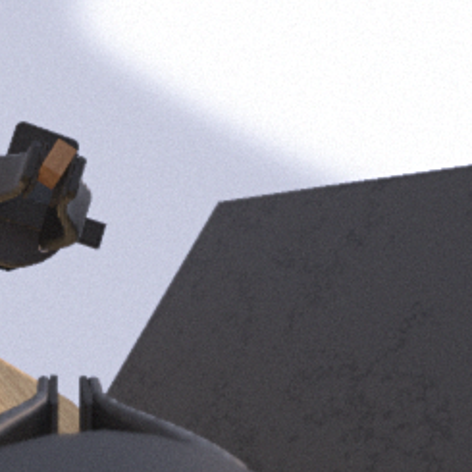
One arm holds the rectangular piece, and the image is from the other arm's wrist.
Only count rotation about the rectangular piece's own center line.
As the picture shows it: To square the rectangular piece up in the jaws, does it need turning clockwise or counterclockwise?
Counterclockwise
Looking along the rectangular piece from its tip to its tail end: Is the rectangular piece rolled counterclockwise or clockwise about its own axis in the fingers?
Clockwise
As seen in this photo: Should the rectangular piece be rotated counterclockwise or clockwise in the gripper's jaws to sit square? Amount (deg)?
Counterclockwise, 15 degrees
